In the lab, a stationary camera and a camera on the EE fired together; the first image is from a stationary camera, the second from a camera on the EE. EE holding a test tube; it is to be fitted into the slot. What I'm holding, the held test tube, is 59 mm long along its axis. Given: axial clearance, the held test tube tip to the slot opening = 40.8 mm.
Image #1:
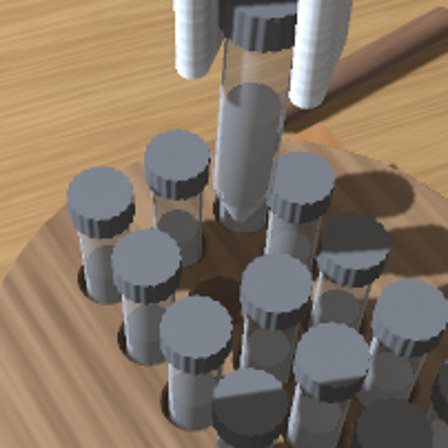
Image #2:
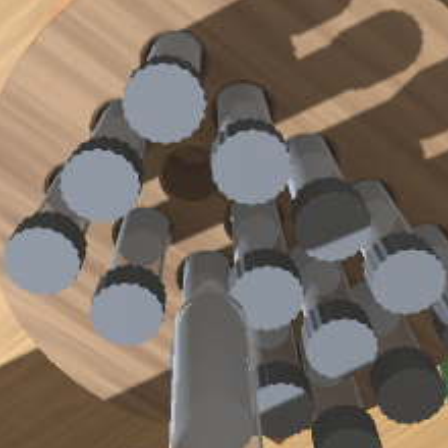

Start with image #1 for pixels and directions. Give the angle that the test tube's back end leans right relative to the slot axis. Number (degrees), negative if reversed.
1
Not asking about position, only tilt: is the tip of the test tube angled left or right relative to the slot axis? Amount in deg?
1 degree left
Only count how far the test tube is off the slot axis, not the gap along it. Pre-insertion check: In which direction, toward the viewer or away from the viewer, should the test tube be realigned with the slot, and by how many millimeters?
Away from the viewer, 5.3 mm
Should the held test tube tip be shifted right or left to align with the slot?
Left
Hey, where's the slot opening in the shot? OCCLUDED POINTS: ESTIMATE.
(220, 299)
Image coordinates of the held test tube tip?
(239, 215)
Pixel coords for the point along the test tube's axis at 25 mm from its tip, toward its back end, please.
(249, 134)
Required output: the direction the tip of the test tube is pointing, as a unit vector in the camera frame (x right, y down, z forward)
[0.00, 0.48, 0.88]
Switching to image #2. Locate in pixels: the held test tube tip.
(209, 287)
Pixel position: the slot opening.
(191, 176)
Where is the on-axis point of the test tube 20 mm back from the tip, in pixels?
(212, 362)
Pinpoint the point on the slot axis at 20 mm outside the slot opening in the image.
(189, 213)
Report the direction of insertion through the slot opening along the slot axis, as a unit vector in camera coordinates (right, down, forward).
[-0.02, -0.33, 0.94]
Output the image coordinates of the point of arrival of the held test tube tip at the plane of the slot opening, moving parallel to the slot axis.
(209, 192)
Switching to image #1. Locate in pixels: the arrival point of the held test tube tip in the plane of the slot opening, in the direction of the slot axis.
(231, 319)
